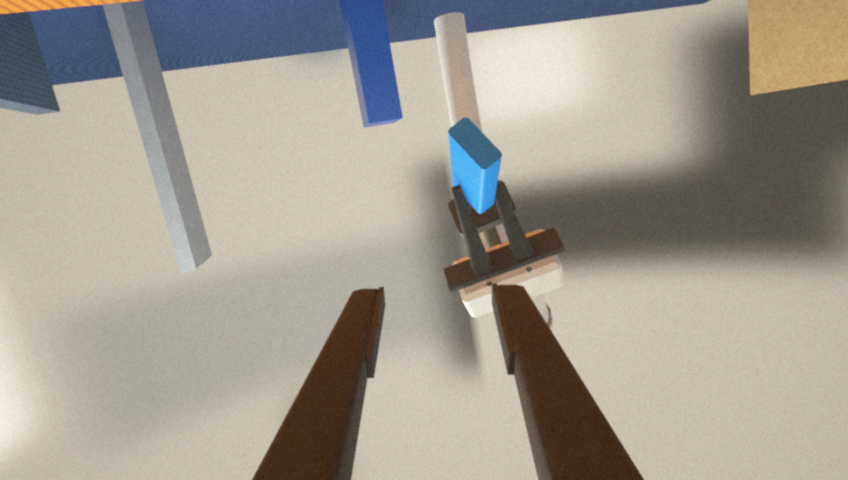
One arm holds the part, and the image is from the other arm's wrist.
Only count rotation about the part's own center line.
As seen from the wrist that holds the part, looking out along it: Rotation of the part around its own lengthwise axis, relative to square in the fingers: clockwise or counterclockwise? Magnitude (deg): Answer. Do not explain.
clockwise, 20°

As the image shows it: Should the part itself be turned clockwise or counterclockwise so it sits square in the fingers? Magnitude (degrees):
clockwise, 20°

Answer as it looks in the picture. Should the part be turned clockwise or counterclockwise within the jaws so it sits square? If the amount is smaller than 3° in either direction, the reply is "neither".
clockwise

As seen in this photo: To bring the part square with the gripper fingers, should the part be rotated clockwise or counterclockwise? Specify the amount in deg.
clockwise, 20°
